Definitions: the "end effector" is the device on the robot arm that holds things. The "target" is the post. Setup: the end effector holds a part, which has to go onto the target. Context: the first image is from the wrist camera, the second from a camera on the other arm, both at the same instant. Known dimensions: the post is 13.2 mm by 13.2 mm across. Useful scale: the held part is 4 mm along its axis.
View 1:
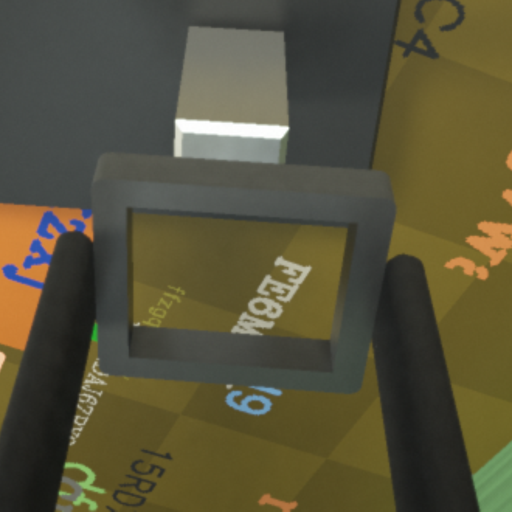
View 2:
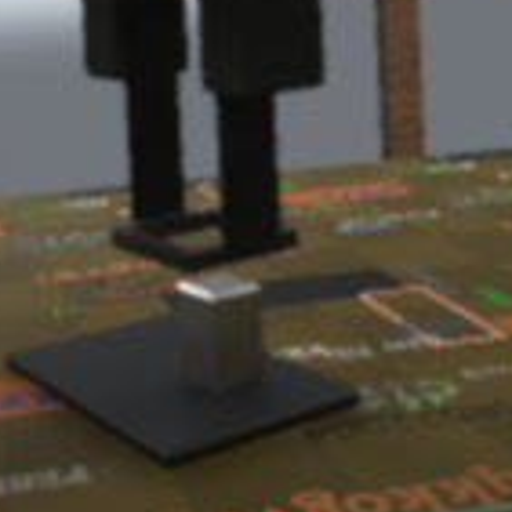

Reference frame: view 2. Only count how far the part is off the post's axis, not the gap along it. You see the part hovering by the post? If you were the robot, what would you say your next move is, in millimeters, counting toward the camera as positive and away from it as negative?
-4 mm
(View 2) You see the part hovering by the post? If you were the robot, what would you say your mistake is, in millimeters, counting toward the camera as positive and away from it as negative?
+4 mm
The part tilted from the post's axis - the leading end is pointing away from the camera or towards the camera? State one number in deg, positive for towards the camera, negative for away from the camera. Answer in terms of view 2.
0
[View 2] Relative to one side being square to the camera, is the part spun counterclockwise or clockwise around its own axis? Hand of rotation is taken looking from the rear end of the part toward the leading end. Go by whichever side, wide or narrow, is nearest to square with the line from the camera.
counterclockwise
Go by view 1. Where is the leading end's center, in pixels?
(236, 263)
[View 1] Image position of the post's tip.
(228, 172)
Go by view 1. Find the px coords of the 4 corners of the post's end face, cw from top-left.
(182, 131), (280, 138), (273, 210), (180, 204)
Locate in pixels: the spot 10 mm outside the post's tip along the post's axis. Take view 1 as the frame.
(225, 237)
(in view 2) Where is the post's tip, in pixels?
(218, 283)
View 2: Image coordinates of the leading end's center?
(203, 247)
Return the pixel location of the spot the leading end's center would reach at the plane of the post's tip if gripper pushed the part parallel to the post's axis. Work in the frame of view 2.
(205, 289)
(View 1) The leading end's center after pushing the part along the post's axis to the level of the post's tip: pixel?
(238, 201)
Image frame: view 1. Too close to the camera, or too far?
Too far.
